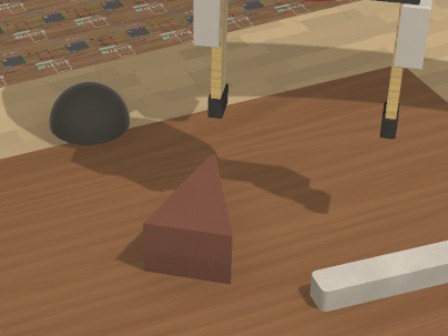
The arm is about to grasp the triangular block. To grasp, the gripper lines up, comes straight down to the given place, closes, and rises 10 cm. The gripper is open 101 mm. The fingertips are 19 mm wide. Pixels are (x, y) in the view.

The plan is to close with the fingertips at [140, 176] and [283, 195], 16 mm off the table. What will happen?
It's held firmly, and lifts cleanly.
